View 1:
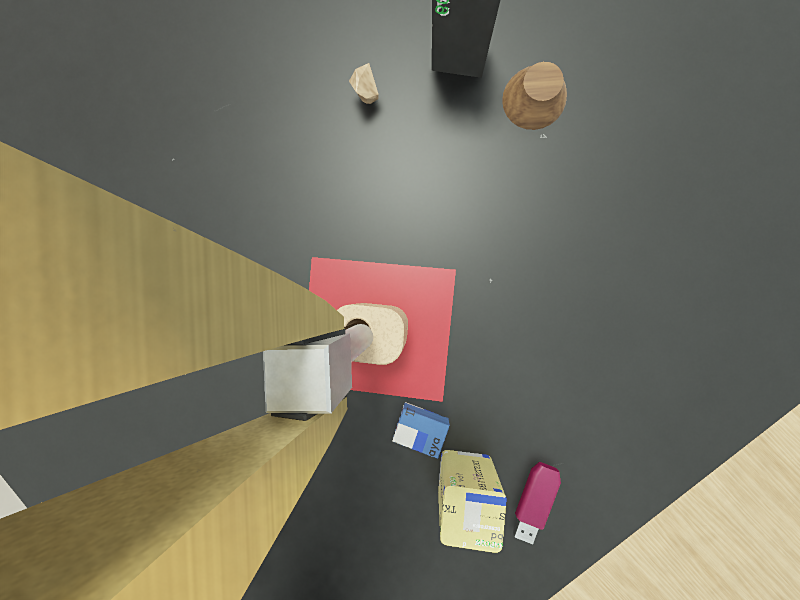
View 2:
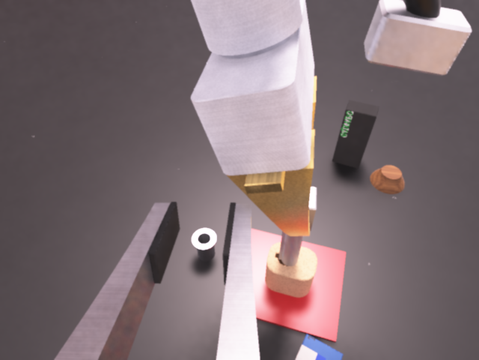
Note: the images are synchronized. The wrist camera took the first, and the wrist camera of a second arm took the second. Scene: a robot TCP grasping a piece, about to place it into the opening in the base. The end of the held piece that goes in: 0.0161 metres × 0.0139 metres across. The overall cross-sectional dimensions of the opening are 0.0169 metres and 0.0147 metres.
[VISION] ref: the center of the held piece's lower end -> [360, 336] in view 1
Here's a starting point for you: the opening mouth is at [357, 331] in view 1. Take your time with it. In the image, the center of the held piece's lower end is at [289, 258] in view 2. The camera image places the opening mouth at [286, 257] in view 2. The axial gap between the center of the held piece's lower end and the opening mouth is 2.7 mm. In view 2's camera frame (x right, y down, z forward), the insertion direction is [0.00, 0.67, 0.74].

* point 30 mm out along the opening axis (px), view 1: [342, 339]
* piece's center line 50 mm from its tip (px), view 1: [332, 355]
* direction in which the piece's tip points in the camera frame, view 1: [0.10, -0.03, 0.99]
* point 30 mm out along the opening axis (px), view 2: [289, 238]
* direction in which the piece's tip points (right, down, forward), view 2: [0.00, 0.67, 0.75]
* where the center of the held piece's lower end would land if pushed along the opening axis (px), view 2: [289, 260]
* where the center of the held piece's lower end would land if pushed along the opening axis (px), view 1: [361, 336]
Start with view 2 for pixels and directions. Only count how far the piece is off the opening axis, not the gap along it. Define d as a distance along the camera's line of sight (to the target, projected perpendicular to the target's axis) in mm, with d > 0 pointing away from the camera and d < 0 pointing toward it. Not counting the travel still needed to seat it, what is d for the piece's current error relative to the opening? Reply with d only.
-2.2
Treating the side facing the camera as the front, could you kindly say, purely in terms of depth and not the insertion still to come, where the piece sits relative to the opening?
In front of it
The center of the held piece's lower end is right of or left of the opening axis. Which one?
right
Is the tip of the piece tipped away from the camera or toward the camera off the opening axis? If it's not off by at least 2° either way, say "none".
none
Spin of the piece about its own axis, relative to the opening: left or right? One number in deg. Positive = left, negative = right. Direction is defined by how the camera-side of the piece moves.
-7.5
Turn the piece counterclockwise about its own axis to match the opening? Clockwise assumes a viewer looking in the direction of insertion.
no
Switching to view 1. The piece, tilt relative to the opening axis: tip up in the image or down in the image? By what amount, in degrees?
up, 0.6°
